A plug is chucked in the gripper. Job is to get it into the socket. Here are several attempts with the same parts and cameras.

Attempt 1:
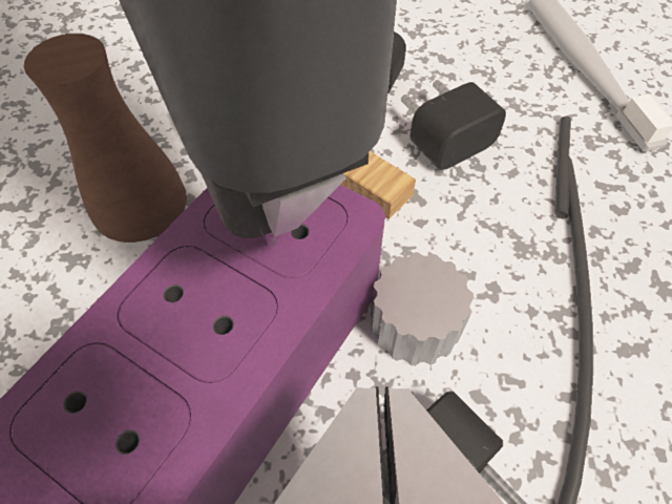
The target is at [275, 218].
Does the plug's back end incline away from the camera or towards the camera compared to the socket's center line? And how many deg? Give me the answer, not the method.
0 deg
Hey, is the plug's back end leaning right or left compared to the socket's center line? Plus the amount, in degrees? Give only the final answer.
0 deg
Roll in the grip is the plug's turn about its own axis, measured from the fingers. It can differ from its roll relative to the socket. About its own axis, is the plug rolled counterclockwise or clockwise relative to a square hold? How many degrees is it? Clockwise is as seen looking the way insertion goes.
0 deg
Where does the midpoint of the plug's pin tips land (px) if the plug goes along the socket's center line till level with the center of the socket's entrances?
[259, 220]
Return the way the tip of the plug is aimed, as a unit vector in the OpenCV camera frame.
[0.00, 0.53, 0.85]

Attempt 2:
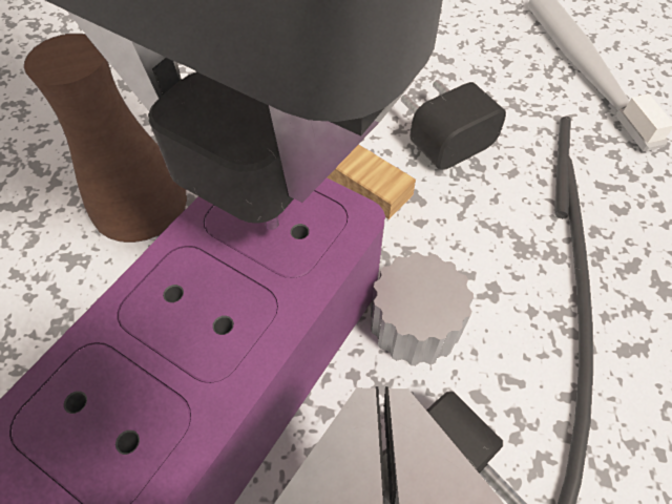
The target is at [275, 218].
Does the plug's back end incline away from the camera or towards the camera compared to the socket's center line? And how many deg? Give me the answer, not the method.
0 deg
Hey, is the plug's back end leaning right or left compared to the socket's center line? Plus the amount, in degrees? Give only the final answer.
0 deg
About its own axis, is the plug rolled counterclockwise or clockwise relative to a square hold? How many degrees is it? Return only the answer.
0 deg
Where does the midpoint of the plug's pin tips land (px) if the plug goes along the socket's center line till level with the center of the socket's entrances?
[251, 227]
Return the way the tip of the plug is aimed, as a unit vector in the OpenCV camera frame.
[0.00, 0.53, 0.85]

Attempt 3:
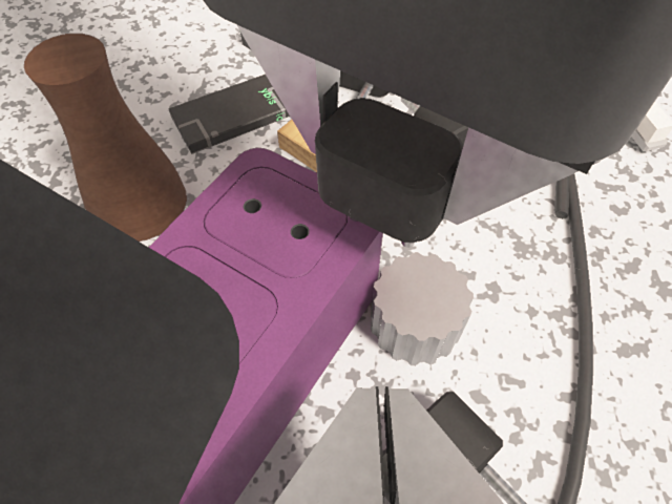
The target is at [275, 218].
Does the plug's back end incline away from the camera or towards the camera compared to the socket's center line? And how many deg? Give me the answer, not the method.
Away, 1 deg
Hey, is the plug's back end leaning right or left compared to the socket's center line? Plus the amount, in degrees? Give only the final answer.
Left, 1 deg
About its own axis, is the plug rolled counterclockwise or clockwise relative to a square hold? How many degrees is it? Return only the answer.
0 deg
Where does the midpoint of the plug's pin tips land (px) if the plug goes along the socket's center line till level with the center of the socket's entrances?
[381, 230]
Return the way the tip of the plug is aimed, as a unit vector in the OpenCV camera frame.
[0.02, 0.54, 0.84]

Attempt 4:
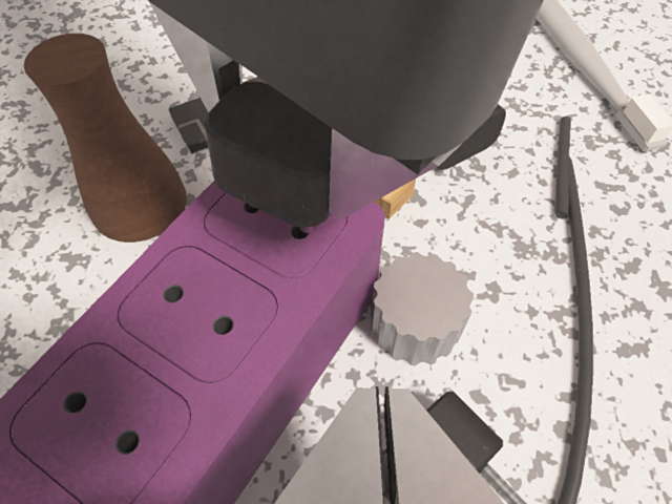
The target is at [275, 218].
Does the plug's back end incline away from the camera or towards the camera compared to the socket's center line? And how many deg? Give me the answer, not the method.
Towards, 1 deg
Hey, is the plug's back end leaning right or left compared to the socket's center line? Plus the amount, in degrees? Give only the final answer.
Right, 5 deg
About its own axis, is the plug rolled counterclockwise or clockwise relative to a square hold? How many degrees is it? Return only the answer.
Counterclockwise, 13 deg
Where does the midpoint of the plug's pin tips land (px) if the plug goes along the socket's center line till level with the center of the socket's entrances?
[281, 220]
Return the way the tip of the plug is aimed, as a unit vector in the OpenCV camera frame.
[-0.08, 0.53, 0.84]

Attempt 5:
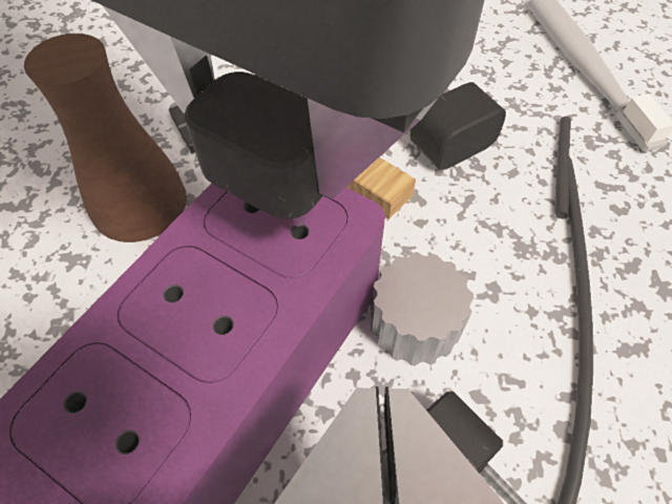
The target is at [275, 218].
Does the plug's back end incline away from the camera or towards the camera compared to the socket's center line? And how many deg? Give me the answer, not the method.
0 deg
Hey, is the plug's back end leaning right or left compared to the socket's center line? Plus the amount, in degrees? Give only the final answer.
0 deg
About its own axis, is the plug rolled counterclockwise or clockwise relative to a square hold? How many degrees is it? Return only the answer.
0 deg
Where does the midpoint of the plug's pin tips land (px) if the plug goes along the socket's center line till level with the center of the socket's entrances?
[275, 218]
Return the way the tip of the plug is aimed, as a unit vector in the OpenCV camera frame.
[0.00, 0.53, 0.85]

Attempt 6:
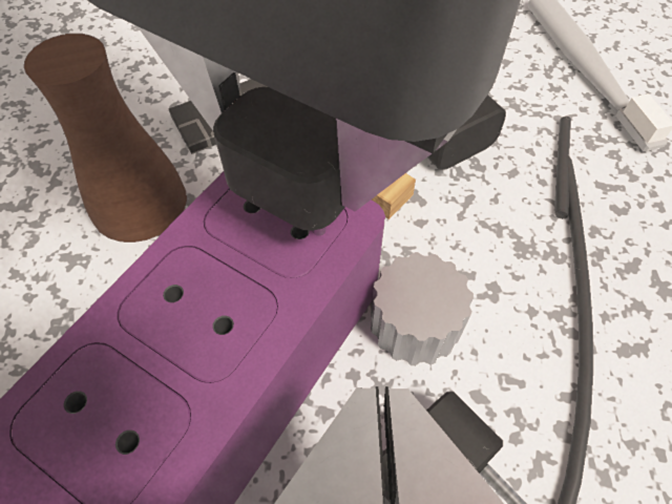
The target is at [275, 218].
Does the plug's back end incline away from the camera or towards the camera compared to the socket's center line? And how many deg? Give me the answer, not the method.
0 deg
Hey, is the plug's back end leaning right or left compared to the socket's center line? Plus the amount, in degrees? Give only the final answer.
0 deg
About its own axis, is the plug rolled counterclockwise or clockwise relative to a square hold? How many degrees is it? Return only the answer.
0 deg
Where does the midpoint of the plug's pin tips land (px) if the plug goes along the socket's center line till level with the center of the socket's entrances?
[295, 218]
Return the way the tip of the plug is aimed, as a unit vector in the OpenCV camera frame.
[0.00, 0.53, 0.85]

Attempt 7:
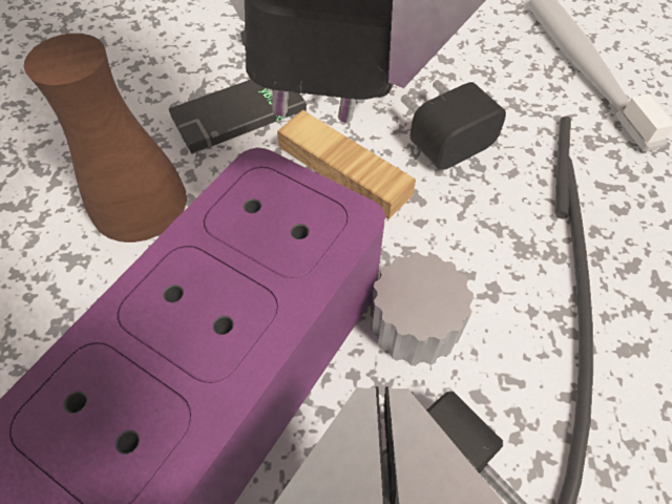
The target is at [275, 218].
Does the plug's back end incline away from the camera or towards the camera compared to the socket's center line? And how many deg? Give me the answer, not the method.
0 deg
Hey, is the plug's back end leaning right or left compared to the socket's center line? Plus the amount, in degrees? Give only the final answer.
Right, 8 deg
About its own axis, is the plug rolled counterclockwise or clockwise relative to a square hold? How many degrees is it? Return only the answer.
Counterclockwise, 32 deg
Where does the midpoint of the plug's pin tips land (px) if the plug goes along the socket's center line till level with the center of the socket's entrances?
[316, 184]
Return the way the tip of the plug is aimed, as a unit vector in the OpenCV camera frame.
[-0.13, 0.55, 0.83]

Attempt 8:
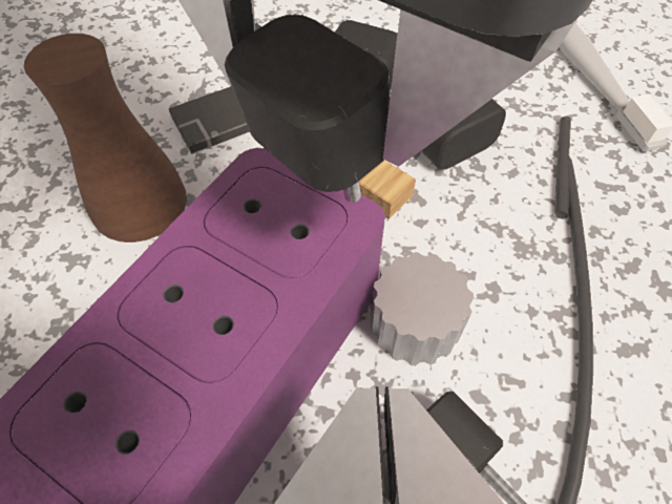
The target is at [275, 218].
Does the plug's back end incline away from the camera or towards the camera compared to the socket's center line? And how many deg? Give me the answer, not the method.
0 deg
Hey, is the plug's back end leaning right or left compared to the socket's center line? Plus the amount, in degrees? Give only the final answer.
Left, 8 deg
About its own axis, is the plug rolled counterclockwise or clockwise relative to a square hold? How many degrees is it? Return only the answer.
Clockwise, 15 deg
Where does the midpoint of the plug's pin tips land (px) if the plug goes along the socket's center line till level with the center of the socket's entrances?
[331, 231]
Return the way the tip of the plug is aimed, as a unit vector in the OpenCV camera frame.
[0.14, 0.51, 0.85]
